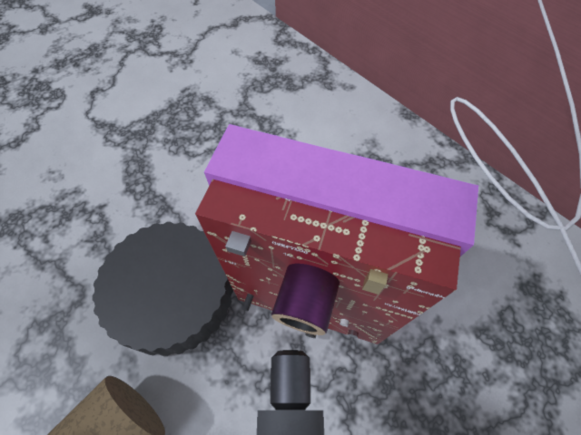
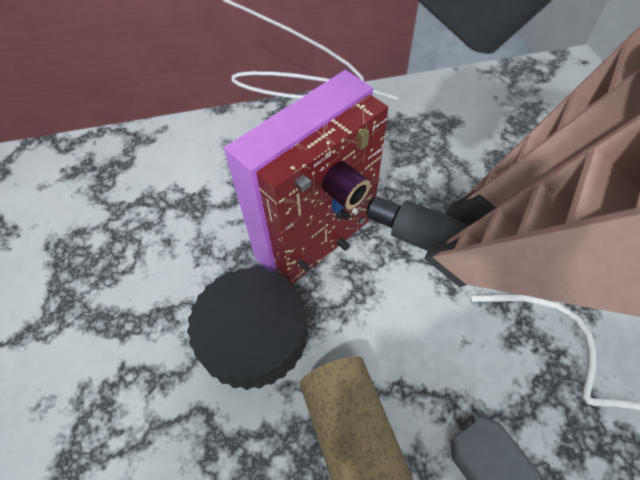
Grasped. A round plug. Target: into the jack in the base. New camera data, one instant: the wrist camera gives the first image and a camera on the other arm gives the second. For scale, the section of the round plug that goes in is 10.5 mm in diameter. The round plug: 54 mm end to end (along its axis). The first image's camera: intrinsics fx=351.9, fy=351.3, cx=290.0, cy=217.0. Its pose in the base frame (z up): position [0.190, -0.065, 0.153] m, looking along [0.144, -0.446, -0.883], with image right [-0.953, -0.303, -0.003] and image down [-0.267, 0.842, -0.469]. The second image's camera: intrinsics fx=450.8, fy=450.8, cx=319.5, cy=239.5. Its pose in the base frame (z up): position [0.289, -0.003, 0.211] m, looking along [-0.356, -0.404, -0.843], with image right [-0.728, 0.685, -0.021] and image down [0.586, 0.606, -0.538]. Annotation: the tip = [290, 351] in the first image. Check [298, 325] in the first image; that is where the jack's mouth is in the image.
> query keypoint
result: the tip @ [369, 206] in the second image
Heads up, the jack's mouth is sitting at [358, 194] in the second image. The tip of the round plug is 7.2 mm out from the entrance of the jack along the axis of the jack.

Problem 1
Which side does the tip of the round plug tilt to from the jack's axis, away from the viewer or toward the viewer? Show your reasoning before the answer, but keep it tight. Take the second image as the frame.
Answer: If it were straight, the round plug would be seen about 68° from end-on
It's seen about 77° from end-on
Its back end leans 77 - 68 = 9° away from the viewer, so its tip points toward the viewer
Final answer: Toward
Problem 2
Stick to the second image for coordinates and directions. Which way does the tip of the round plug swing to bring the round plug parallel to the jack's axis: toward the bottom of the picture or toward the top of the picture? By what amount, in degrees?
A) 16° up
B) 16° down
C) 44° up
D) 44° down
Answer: A
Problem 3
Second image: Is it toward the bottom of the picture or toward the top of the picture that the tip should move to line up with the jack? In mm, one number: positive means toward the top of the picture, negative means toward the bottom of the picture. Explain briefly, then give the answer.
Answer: Tip at [369, 206], jack at [358, 194]
Gap along the axis ≈ 7.2 mm
Pushed straight in, it lands at [357, 196]
Its miss has a component of 1.5 px toward the bottom of the picture
Scale that way ≈ 2.27 px/mm
Offset = 1.5 / 2.27 = 0.7 mm
Final answer: 0.7
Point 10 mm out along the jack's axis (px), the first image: [287, 361]
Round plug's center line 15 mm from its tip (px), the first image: [290, 414]
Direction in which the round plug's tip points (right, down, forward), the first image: [0.00, -0.88, 0.48]
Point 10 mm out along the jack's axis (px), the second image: [374, 208]
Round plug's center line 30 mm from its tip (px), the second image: [434, 232]
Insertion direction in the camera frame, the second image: [-0.68, -0.61, 0.40]
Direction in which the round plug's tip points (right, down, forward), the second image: [-0.87, -0.39, 0.29]
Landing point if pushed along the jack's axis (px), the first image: [298, 325]
